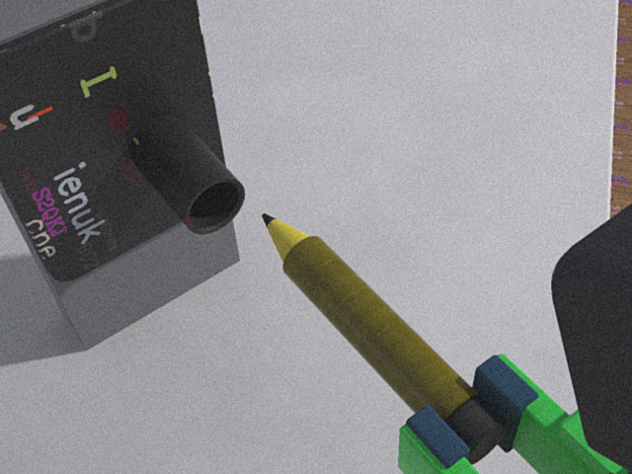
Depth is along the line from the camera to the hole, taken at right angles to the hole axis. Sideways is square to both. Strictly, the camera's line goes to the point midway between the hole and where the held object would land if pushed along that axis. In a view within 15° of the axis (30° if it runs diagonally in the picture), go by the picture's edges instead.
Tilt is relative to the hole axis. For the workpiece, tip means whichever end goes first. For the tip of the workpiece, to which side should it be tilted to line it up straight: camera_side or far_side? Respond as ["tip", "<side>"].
["tip", "camera_side"]
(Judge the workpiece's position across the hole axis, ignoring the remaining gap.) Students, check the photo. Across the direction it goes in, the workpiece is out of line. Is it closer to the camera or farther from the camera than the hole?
Closer
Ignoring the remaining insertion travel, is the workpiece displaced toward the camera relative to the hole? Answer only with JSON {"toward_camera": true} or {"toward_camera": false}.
{"toward_camera": true}
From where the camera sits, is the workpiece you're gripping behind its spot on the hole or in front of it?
In front
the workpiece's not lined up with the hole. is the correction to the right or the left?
to the left
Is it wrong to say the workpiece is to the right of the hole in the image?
No
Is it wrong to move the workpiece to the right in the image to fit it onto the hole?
Yes
